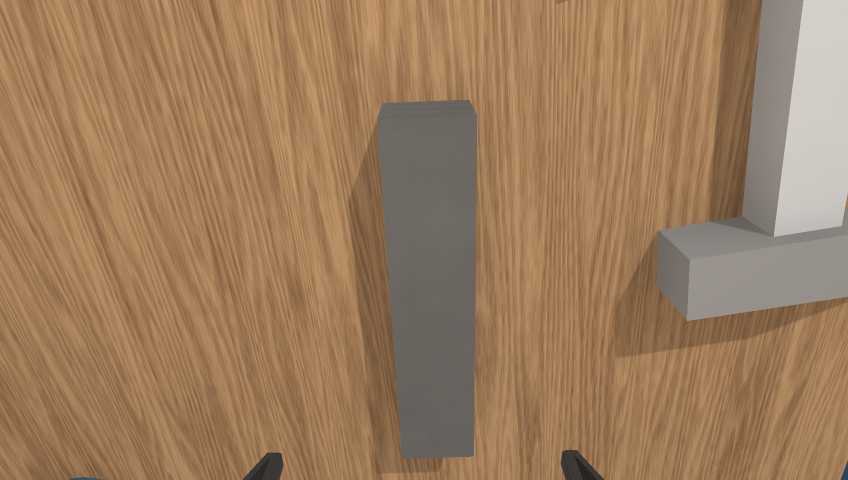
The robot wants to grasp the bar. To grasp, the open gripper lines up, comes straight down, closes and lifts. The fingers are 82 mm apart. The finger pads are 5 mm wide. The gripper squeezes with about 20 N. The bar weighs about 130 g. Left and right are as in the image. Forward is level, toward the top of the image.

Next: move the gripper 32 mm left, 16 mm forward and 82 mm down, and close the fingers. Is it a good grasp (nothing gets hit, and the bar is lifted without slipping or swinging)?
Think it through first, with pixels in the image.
Open fingertips: (250, 276) and (442, 275)
Their height above the table: 6 mm
Way in: a finger hits the bar at (446, 298).
Answer: No
